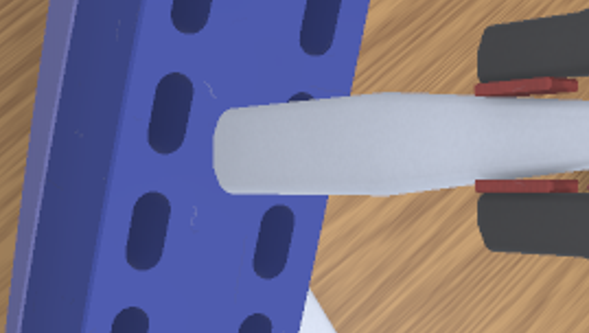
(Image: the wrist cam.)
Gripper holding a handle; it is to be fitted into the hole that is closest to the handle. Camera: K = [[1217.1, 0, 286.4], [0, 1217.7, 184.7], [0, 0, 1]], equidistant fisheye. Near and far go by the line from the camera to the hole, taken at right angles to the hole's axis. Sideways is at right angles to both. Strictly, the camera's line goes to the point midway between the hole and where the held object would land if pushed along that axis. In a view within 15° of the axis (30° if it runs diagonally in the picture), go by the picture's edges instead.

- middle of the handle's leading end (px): (223,151)
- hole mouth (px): (170,113)
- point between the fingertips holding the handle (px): (488,138)
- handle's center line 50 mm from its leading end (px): (387,143)
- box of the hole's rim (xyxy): [147, 72, 193, 154]
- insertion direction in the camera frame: [-0.48, -0.24, 0.84]
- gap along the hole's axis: 23 mm
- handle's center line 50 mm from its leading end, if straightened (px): (370,222)
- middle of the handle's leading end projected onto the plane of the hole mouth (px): (174,127)
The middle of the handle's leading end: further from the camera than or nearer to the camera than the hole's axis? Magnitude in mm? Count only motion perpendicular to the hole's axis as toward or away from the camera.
further, 2 mm
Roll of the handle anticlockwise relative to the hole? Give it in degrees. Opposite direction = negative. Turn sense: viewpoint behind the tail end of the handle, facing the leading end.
5.3
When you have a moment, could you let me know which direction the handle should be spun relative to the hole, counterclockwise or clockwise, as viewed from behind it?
Clockwise
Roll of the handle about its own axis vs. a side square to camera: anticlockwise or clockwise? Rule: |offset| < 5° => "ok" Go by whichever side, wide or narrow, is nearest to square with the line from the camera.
ok
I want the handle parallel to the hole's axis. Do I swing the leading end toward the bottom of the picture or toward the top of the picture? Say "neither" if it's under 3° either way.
up
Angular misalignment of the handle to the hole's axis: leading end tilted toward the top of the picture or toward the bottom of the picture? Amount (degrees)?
down, 13.6°
